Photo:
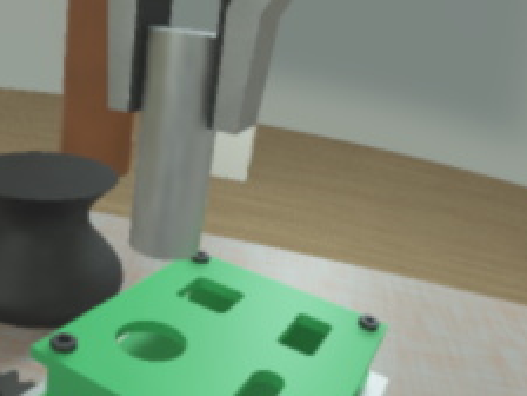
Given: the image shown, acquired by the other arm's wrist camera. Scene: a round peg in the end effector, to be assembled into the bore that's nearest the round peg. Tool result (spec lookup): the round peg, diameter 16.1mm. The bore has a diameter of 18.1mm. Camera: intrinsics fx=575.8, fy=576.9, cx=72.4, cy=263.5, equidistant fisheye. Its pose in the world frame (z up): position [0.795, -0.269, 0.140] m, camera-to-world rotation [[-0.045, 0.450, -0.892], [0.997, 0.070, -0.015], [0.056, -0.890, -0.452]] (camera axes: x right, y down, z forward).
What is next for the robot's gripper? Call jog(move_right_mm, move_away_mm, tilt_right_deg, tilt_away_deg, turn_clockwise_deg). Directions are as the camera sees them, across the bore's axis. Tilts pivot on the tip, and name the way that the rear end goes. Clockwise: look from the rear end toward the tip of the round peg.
jog(0.3, 0.2, 0, 0, 0)
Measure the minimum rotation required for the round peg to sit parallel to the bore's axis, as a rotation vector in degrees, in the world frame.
[0, 0, 0]
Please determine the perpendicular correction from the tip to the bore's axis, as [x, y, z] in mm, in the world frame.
[-0.2, 0.3, 0.0]
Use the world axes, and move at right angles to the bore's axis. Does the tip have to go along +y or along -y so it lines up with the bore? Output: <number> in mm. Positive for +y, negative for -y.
0.3
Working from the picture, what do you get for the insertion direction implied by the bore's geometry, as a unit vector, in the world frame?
[0.00, 0.00, -1.00]
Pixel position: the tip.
[163, 244]
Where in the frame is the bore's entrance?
[151, 339]
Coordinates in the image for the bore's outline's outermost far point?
[154, 320]
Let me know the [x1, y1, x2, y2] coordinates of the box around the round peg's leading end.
[128, 230, 198, 260]
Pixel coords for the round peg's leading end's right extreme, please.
[199, 249]
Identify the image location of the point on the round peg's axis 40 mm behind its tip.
[184, 66]
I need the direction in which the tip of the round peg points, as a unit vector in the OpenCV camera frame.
[-0.05, 0.89, 0.45]
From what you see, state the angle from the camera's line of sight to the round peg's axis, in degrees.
66 degrees
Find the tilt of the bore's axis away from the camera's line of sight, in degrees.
56 degrees
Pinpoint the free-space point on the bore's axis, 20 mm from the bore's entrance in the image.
[161, 268]
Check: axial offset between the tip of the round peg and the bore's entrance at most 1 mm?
no
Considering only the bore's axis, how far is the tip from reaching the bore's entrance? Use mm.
26.0 mm
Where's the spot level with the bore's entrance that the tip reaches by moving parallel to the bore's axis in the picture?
[150, 340]
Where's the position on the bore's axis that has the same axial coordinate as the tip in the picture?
[165, 244]
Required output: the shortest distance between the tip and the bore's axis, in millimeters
0.4 mm
